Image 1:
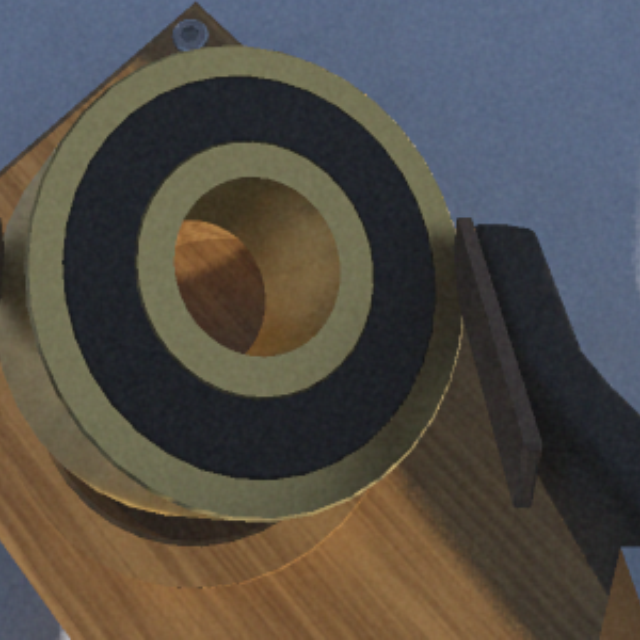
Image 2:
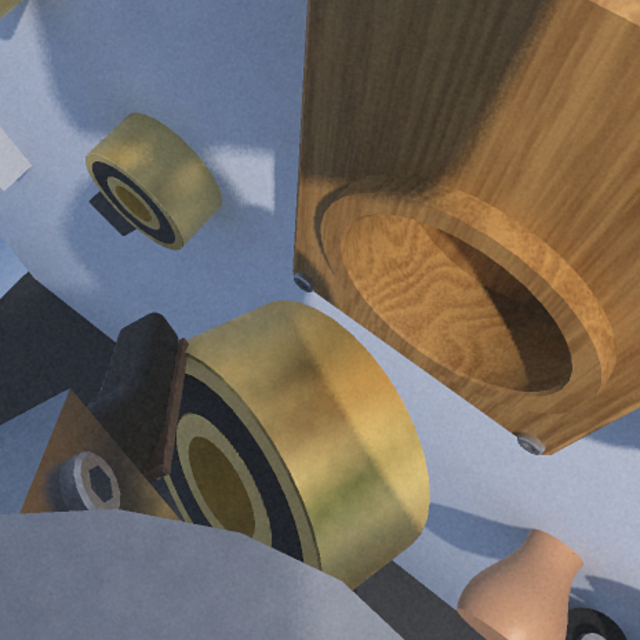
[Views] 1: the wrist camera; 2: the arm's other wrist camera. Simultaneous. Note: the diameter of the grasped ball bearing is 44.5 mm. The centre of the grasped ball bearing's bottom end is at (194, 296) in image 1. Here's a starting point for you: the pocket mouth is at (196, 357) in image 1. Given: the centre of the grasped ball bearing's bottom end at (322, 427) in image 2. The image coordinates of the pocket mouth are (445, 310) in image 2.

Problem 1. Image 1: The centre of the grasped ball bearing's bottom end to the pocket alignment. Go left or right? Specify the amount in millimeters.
4.5 mm left
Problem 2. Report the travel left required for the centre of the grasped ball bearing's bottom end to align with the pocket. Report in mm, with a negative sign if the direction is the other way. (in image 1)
4.5
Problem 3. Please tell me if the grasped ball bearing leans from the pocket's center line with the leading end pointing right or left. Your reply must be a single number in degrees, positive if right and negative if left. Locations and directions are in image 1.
-26
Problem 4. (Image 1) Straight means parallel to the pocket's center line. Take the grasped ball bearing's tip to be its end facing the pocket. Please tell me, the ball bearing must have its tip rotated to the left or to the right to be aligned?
To the right.
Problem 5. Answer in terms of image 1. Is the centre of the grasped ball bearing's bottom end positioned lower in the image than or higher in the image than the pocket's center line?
higher
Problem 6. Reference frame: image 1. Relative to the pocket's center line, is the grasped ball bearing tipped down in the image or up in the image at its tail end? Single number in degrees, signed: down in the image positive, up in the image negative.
4
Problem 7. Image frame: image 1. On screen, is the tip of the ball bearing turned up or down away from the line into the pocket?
up
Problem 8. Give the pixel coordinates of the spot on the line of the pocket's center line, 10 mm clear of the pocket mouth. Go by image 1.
(184, 343)
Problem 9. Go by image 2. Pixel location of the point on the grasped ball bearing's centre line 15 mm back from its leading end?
(249, 470)
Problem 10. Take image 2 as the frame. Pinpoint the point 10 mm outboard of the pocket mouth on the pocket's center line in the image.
(413, 352)
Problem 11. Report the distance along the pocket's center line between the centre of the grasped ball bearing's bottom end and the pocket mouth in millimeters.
30.9 mm
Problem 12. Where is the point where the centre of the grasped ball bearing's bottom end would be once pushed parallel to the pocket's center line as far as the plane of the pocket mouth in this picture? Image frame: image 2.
(429, 292)
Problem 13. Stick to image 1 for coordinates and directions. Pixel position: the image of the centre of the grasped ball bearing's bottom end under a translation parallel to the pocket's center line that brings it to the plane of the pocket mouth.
(229, 349)
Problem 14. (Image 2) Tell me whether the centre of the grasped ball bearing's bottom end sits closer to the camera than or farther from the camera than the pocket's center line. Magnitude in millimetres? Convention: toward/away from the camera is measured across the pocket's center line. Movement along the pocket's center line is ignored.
1.9 mm closer
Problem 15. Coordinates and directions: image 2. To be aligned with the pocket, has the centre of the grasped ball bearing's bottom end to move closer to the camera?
no
